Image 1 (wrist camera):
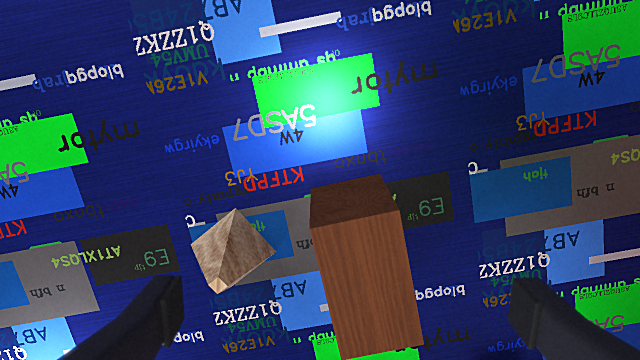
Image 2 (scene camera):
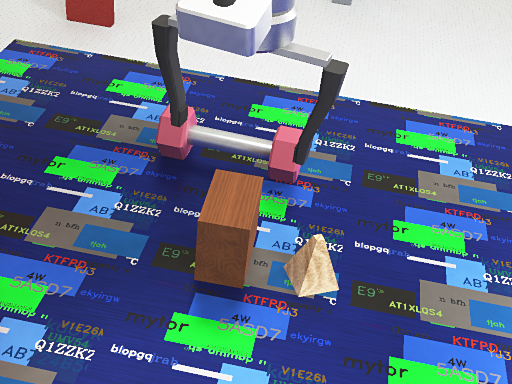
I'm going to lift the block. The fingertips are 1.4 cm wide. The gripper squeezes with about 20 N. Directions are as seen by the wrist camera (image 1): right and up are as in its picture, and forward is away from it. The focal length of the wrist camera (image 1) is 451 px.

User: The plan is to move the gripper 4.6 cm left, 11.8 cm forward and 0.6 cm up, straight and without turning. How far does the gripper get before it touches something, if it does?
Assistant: About 11.3 cm
